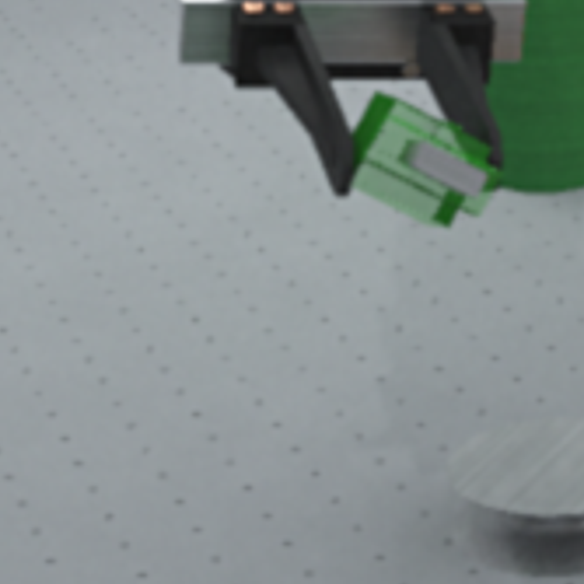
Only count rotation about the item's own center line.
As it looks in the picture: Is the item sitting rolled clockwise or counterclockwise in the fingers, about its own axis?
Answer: clockwise
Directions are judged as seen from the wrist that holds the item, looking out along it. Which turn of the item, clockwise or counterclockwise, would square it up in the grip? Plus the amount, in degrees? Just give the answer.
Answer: clockwise, 29 deg
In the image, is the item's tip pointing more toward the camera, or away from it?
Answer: toward
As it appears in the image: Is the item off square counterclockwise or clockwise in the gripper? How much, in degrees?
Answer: clockwise, 29 deg
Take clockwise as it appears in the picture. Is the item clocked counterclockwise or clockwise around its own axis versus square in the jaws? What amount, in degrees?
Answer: clockwise, 29 deg
